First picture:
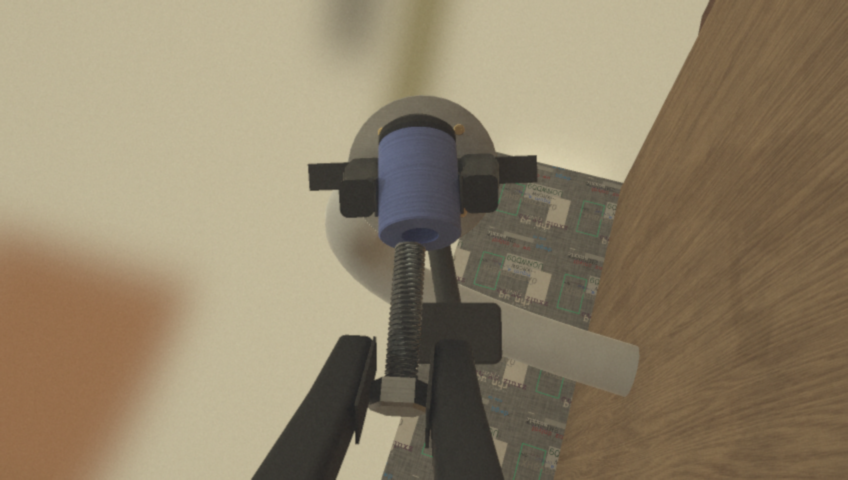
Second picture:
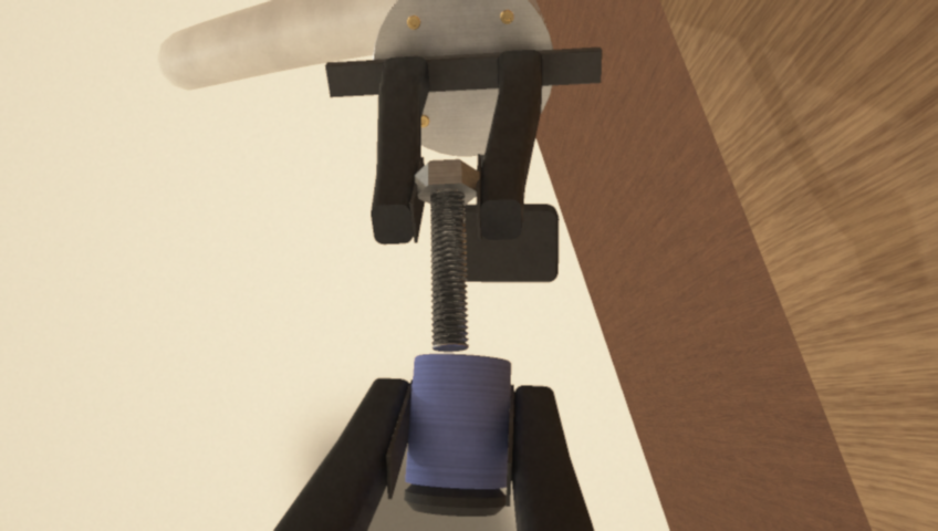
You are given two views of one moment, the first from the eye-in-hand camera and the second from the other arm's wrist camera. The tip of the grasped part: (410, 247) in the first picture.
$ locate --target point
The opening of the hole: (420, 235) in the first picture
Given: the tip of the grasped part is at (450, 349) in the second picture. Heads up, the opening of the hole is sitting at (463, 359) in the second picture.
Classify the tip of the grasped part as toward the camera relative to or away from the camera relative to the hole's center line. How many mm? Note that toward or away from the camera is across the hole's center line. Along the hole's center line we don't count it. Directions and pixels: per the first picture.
Away, 3.3 mm
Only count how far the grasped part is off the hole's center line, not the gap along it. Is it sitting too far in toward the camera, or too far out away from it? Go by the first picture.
Too far out away from it
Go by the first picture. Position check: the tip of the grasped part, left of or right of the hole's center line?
Left
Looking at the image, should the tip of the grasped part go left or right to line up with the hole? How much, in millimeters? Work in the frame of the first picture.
Right, 2.4 mm
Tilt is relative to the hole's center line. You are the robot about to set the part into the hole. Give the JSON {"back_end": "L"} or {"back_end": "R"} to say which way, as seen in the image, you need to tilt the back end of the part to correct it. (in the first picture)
{"back_end": "R"}
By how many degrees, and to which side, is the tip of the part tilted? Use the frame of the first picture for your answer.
5° to the right
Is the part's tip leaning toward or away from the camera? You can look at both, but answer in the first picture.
It's leaning away from the camera.
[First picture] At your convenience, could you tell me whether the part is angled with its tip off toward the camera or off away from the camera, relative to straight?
Away
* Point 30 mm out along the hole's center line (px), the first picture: (423, 356)
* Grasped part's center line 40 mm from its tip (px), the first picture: (398, 409)
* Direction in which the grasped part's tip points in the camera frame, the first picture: [0.06, -0.89, 0.45]
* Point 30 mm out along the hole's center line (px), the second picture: (470, 223)
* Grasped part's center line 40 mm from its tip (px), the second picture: (447, 172)
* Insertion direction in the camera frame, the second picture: [-0.05, 0.97, -0.24]
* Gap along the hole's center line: 1.6 mm
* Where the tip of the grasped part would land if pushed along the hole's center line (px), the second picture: (449, 357)
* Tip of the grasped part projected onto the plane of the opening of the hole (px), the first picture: (410, 241)
